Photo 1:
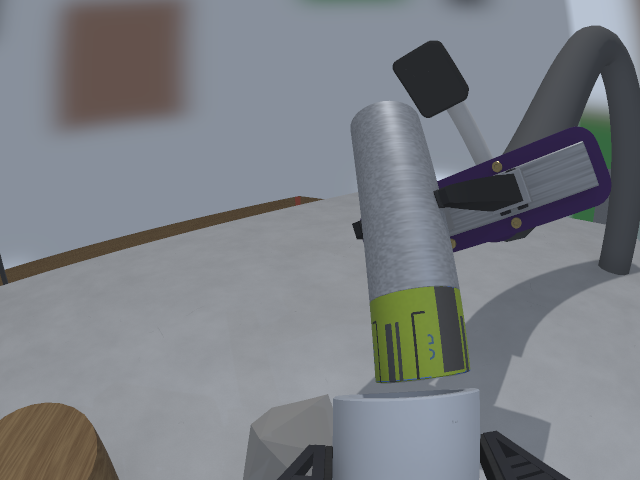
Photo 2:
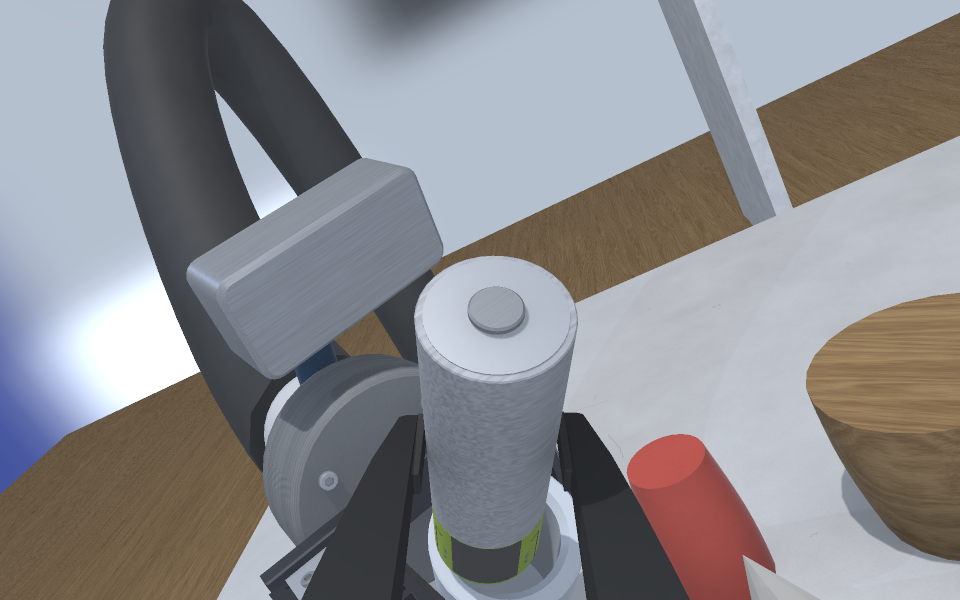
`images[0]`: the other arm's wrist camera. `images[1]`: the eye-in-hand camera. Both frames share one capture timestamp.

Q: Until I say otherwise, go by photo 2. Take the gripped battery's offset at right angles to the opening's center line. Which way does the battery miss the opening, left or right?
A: left

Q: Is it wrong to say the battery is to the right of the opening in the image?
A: Yes

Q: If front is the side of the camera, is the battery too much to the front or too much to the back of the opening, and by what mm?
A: Too much to the front, 0.7 mm.

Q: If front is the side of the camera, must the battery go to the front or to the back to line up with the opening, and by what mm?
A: To the back, 0.7 mm.

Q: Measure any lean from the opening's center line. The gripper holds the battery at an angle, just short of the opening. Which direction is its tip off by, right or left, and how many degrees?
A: Left, 2 degrees

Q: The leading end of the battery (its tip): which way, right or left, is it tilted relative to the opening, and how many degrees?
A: Left, 2°

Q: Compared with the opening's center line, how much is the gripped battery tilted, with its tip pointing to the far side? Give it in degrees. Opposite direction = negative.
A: -3
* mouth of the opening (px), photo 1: [406, 394]
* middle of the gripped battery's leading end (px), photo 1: [423, 378]
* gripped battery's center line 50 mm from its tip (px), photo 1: [396, 180]
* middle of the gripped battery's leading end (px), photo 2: [487, 532]
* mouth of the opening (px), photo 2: [506, 534]
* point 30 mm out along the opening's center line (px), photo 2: [508, 474]
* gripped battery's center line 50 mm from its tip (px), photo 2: [492, 397]
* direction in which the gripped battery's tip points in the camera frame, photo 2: [-0.02, 0.64, 0.77]
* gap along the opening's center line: 3.4 mm
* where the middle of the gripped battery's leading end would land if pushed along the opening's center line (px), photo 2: [487, 538]
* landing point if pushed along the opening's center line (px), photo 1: [423, 393]

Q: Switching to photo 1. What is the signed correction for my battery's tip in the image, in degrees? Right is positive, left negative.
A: -3°
